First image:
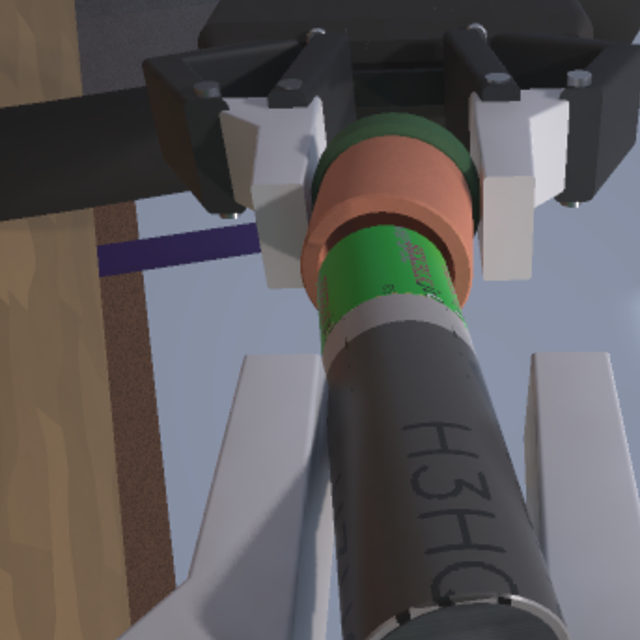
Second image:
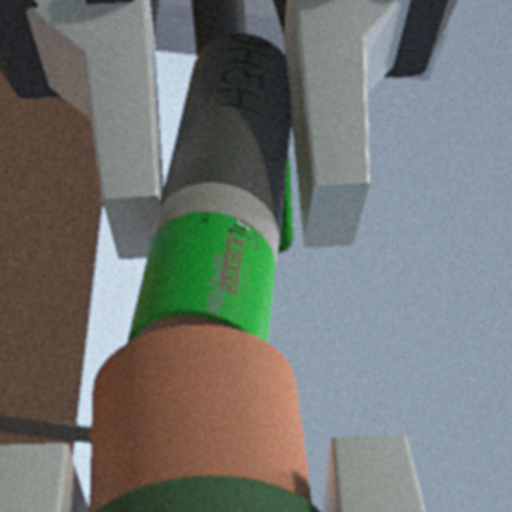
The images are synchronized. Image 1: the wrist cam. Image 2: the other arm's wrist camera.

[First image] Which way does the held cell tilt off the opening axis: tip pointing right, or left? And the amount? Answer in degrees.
Left, 9.2°
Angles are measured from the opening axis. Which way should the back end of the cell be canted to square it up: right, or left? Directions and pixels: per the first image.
It should be canted left.
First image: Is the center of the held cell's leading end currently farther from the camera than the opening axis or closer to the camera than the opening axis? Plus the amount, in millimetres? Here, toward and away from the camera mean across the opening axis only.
Closer, 2.0 mm
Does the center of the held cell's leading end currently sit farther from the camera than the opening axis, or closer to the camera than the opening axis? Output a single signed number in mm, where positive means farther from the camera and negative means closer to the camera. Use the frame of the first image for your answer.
-2.0
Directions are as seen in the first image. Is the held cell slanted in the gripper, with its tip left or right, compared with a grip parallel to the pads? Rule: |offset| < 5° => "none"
Left
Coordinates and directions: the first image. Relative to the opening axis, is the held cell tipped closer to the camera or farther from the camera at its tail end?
Closer
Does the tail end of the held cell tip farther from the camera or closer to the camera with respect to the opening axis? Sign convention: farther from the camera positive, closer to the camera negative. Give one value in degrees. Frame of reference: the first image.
-4.3
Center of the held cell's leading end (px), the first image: [383, 285]
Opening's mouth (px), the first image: [386, 274]
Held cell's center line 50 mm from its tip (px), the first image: [435, 542]
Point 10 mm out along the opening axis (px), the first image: [381, 312]
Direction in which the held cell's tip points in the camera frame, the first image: [-0.17, -0.57, 0.80]
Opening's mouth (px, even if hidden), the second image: [194, 392]
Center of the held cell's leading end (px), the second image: [194, 362]
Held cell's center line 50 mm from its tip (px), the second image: [234, 135]
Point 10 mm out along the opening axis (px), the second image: [191, 331]
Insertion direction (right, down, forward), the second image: [0.07, 0.84, -0.54]
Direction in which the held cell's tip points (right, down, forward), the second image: [-0.10, 0.81, -0.57]
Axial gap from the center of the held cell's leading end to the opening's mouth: 6.5 mm
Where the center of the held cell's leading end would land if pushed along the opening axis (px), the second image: [196, 402]
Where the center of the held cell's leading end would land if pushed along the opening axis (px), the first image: [386, 262]
